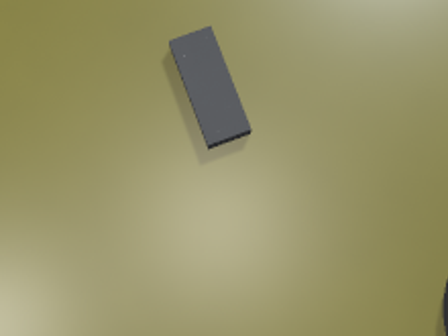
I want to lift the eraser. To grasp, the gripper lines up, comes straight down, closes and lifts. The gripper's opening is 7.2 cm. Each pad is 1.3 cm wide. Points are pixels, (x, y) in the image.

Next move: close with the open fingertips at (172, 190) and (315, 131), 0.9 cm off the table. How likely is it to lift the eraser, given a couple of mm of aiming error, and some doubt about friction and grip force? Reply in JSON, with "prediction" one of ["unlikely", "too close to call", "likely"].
{"prediction": "unlikely"}
